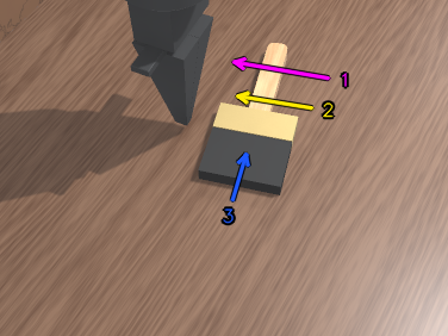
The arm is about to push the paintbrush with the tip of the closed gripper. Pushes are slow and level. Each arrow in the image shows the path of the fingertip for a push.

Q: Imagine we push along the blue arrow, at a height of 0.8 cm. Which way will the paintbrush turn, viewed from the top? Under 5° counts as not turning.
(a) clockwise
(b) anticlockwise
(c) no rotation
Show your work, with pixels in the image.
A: The push goes from (232, 199) to (246, 154).
In the image, it goes mostly up.
The center of mass is at (255, 125).
The push's line passes through the center of mass.
Pushing up, through the center of mass, slides it with almost no turn.
Answer: c
